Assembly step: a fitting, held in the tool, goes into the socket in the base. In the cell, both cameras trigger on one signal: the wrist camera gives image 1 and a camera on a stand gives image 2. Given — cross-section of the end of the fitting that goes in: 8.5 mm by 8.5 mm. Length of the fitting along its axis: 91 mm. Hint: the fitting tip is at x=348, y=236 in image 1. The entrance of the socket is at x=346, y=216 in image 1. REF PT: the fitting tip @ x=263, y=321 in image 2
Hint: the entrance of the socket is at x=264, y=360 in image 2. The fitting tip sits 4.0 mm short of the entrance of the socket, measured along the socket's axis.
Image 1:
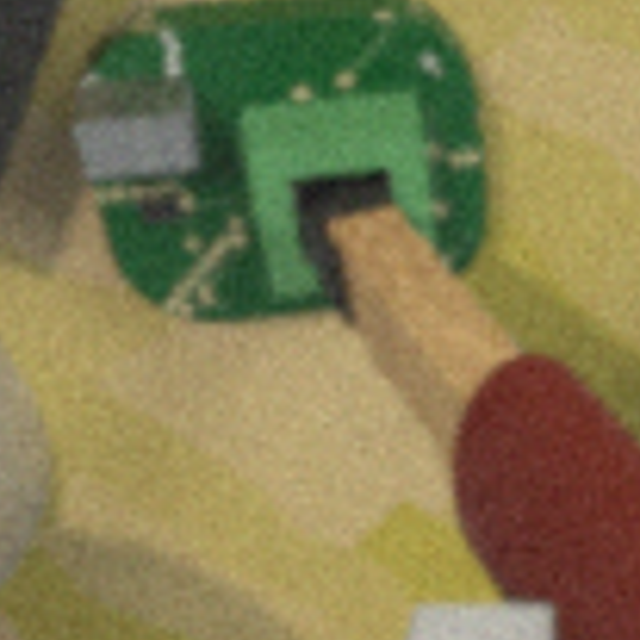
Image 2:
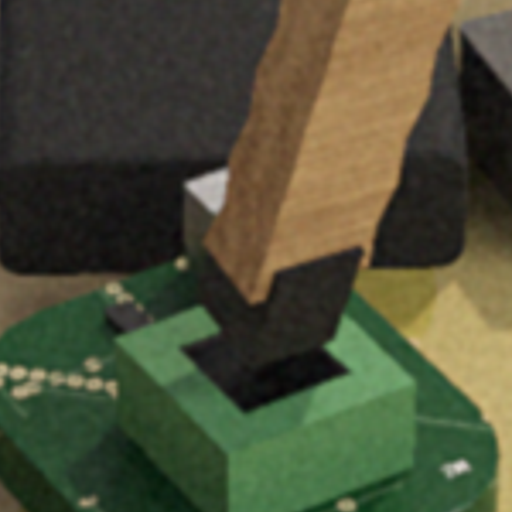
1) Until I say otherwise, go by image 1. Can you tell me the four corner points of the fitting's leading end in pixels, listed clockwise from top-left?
x=303, y=210, x=379, y=191, x=391, y=261, x=318, y=281
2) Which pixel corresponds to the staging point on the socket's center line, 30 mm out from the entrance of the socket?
x=371, y=384
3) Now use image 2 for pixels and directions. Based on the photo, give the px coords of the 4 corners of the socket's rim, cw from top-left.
x=183, y=348, x=282, y=311, x=345, y=371, x=245, y=410
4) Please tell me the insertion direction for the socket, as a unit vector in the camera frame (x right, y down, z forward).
[0.04, 0.78, 0.63]
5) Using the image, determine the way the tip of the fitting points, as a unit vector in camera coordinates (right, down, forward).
[-0.18, 0.66, 0.73]
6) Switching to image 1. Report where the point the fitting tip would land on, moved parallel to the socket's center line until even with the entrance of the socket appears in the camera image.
x=345, y=217
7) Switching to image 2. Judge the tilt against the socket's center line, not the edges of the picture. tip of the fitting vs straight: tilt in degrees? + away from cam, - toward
+7.9°
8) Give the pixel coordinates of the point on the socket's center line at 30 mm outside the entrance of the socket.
x=265, y=58
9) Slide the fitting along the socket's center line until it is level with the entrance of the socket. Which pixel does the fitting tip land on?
x=263, y=360
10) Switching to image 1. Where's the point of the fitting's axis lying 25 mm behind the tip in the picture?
x=428, y=340
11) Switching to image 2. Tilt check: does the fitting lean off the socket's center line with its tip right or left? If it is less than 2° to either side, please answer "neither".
Left
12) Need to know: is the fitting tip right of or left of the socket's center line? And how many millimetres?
0 mm
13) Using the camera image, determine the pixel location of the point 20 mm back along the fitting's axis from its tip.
x=320, y=148
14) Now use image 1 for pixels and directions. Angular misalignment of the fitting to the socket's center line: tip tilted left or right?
Left
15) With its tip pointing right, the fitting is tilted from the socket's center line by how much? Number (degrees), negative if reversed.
-13.4
